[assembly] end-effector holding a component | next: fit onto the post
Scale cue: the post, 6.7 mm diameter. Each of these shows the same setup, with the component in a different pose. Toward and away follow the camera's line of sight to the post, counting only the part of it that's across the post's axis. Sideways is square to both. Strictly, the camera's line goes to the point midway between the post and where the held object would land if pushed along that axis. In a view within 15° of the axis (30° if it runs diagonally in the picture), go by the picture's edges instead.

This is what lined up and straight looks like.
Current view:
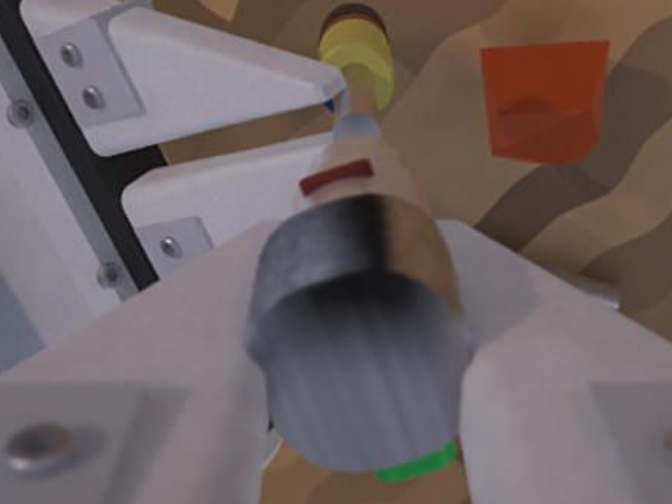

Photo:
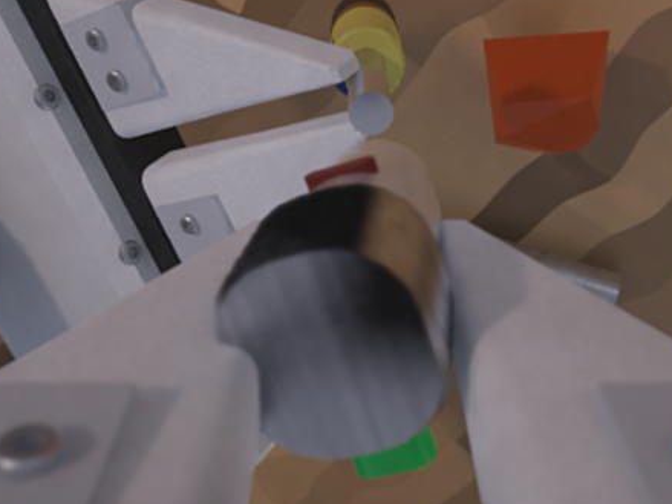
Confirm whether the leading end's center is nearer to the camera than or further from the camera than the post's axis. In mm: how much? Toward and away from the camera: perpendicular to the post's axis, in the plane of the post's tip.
1 mm further
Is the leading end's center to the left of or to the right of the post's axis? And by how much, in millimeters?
0 mm

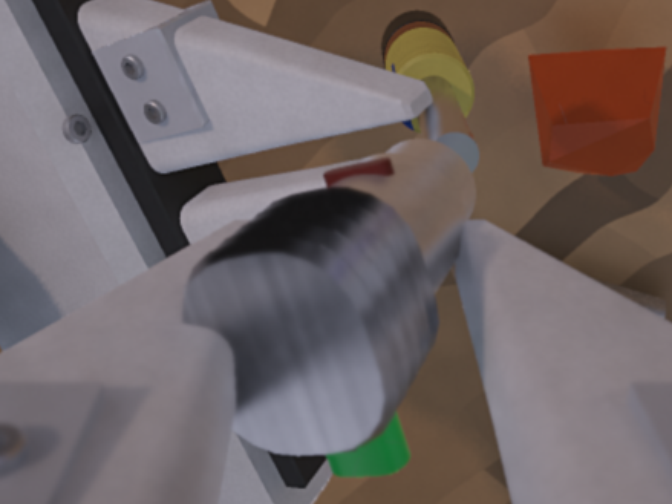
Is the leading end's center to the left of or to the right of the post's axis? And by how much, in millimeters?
5 mm left

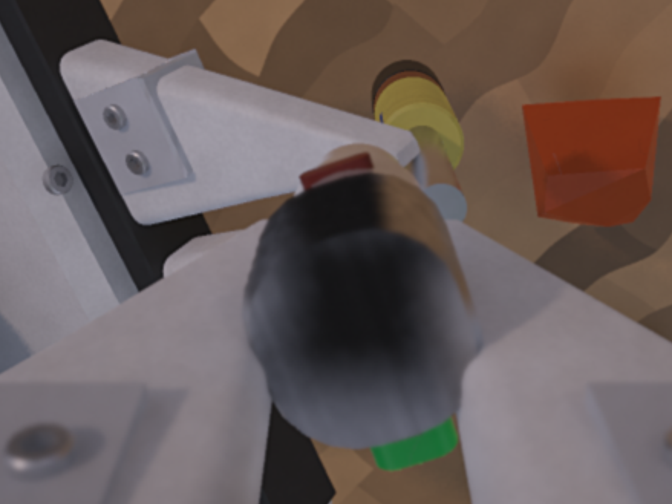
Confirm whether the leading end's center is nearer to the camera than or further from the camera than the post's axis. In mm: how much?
5 mm nearer
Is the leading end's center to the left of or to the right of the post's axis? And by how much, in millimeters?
10 mm left

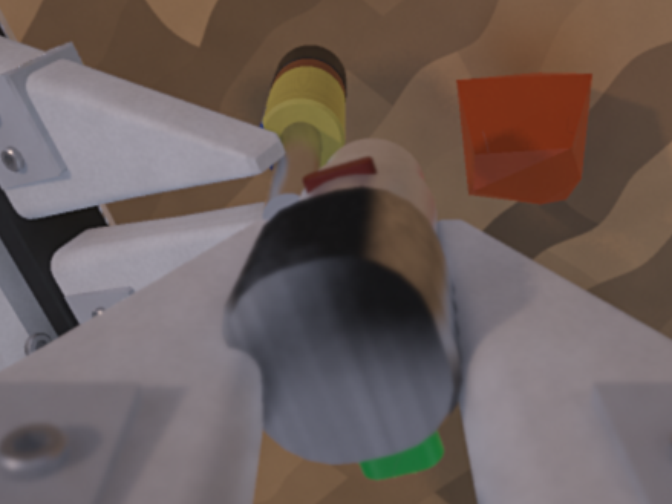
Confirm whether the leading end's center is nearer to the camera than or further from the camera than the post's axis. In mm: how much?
5 mm nearer
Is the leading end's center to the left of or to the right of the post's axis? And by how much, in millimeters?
10 mm right

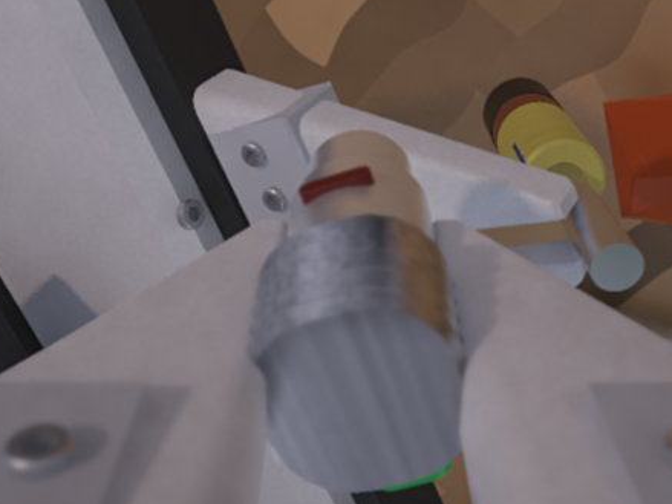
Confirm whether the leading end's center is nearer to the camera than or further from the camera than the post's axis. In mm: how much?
24 mm nearer
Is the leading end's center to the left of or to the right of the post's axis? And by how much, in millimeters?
25 mm left

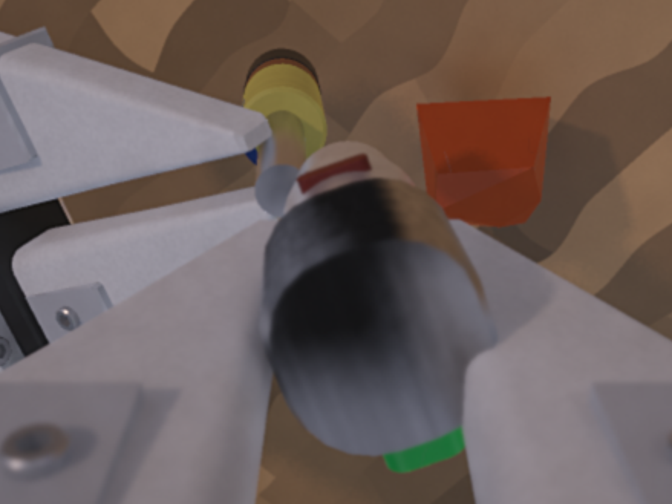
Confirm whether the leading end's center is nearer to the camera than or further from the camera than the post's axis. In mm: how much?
1 mm further
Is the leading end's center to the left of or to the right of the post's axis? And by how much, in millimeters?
8 mm right

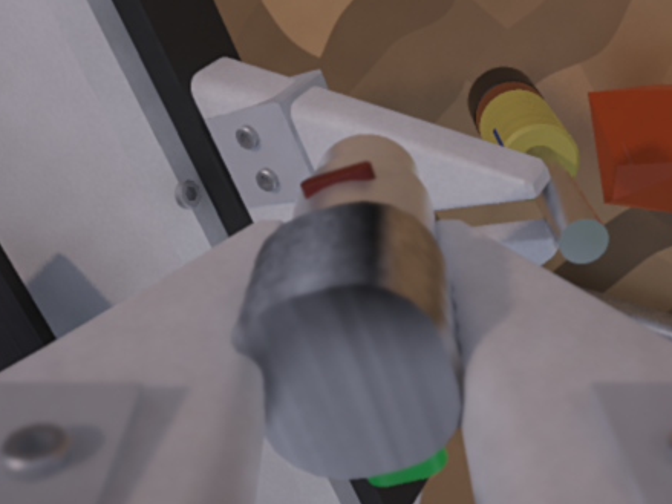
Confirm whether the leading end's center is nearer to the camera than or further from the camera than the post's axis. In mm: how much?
22 mm nearer
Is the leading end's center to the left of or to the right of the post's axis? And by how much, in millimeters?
23 mm left
